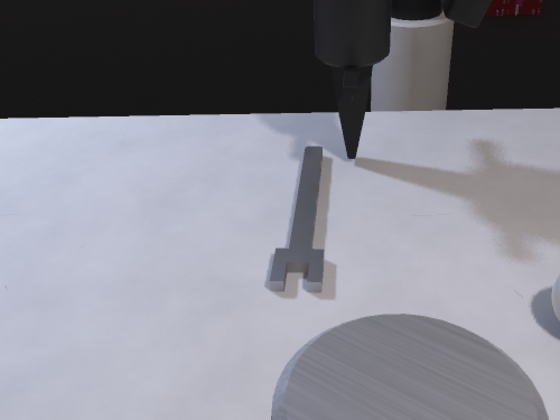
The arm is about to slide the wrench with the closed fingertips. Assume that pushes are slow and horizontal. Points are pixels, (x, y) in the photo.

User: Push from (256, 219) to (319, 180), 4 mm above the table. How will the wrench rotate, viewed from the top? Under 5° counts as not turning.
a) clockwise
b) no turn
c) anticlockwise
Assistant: a

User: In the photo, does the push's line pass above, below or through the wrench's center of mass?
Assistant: Above it

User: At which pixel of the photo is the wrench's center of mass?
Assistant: (305, 214)

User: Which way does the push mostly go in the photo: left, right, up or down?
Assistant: right
